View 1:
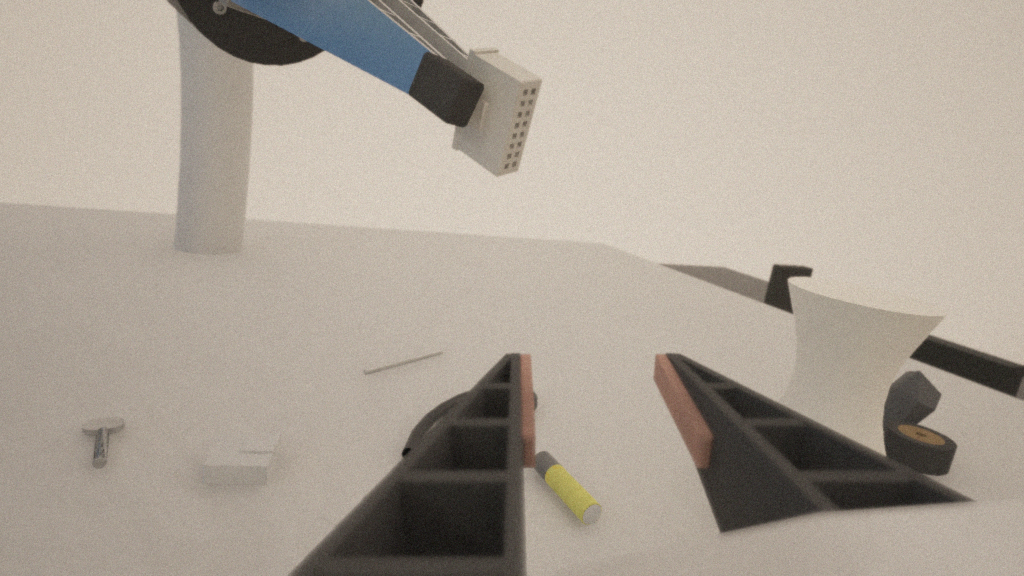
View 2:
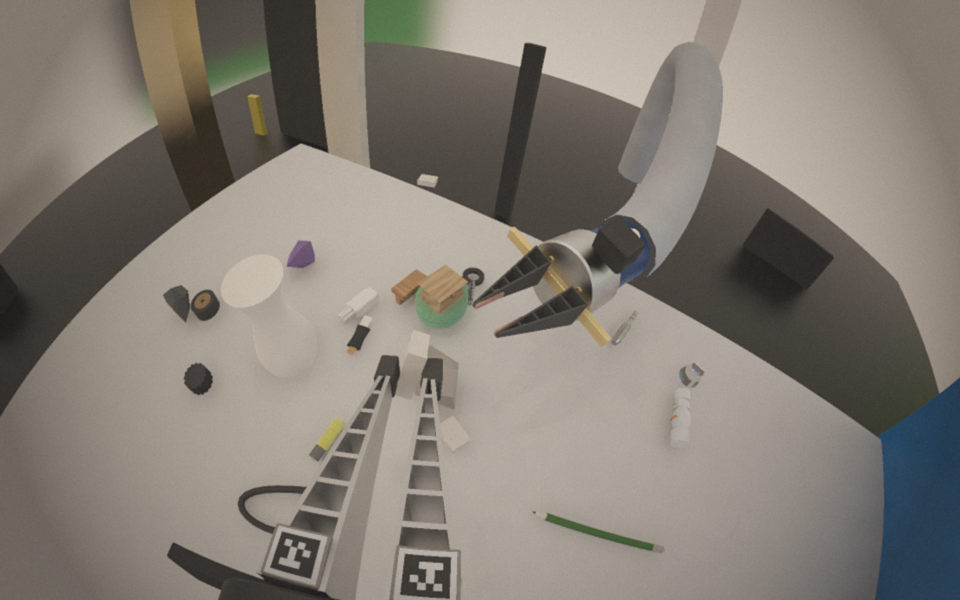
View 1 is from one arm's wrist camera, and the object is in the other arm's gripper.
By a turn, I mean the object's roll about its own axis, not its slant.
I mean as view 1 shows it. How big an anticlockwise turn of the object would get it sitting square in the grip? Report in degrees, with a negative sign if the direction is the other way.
-18
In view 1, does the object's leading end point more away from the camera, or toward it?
Toward
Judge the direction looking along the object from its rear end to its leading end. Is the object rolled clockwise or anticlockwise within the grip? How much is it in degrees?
18° clockwise
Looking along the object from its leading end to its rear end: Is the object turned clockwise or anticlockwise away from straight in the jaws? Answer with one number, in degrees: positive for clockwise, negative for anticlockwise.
-18
